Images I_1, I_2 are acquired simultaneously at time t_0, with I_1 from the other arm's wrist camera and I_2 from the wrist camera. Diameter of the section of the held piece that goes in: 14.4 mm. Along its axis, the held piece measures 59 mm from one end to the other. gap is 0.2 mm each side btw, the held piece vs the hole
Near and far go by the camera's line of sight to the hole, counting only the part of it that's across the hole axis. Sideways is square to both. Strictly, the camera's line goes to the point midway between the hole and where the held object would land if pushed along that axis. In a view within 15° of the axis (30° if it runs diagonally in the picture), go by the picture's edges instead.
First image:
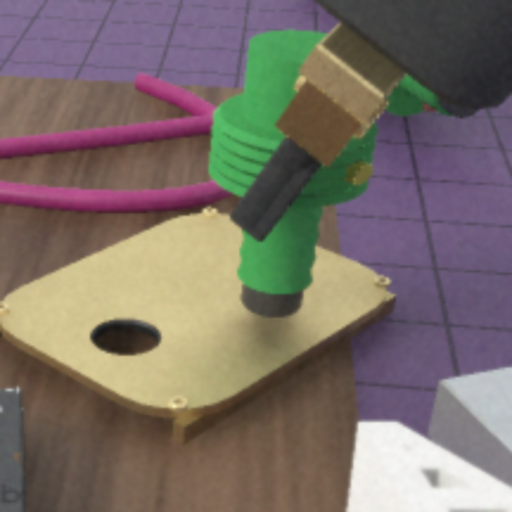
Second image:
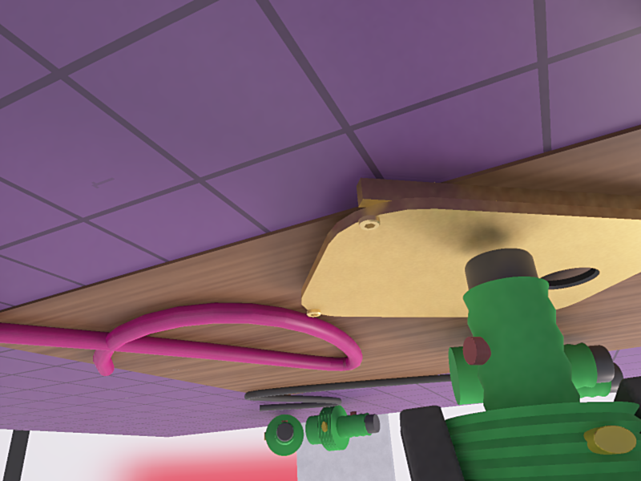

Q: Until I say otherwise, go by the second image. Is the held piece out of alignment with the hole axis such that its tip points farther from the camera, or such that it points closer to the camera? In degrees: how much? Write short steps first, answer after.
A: If it were straight, the held piece would be seen about 69° from end-on
It's seen about 68° from end-on
Its back end leans 69 - 68 = 1° closer to the camera, so its tip points farther from the camera
So: Farther, 1 degree

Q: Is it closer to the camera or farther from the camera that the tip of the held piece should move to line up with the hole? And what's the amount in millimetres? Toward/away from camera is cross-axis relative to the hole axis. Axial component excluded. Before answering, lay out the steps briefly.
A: The second image: tip at (497, 261), hole at (565, 279)
The first image: tip at (271, 303), hole at (125, 336)
Let g be the gap along the axis, d the offset away from the second image's camera, and s the offset to the right in the second image
s ≈ -13.7 mm
In the second image it looks -6.8 mm out along the axis: 0.96 g + 0.3 d + 0.01 s = -6.8
In the first image it looks 34.0 mm across the axis (right is positive): -1.0 d - 0.08 s = 34.0
Solving: g = 3.3 mm, d = -32.9 mm
So: Farther, 32.9 mm

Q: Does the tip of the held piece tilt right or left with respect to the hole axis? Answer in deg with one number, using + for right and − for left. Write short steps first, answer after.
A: Tip at (497, 261)
30 mm back along its center line: (530, 404)
If it were straight, that would be at (531, 404)
The difference has a component of 0.5 px left
At about 5.54 px/mm, that's 0.5 / 5.54 = 0.1 mm
Its back end leans asin(0.1 / 30) = 0° that way
So: 0

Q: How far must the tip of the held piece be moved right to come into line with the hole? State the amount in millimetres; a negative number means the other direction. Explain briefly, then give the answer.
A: Tip at (497, 261), hole at (565, 279)
Gap along the axis ≈ 3.3 mm
Pushed straight in, it lands at (494, 248)
Its miss has a component of 60.5 px left
Scale that way ≈ 4.41 px/mm
Offset = 60.5 / 4.41 = 13.7 mm
So: 13.7
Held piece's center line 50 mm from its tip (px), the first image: (299, 92)
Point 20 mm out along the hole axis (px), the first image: (127, 257)
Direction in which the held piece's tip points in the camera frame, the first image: [-0.04, 0.81, 0.59]
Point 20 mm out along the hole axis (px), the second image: (588, 353)
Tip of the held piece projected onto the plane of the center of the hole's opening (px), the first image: (269, 315)

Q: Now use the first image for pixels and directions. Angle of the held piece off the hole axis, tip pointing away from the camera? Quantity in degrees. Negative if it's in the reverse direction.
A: 0
